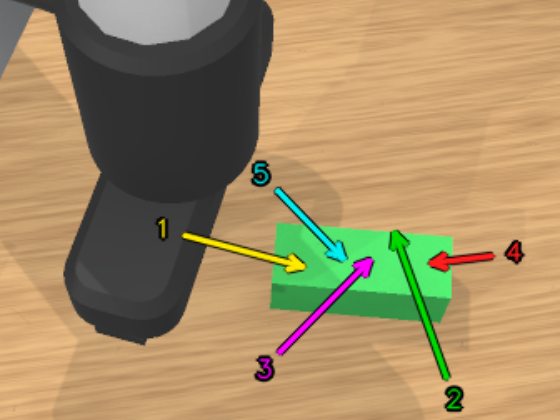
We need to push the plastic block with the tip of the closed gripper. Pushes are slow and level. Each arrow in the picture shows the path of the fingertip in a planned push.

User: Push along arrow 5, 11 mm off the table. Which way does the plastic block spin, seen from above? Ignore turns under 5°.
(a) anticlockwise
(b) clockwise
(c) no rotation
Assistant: a
